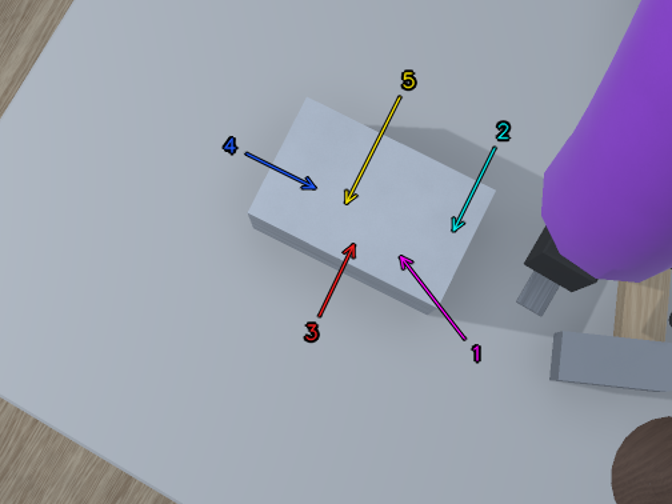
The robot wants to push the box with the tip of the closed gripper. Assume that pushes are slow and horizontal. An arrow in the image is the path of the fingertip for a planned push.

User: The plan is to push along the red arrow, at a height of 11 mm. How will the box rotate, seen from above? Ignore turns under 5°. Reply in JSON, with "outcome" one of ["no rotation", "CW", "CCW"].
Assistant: {"outcome": "no rotation"}
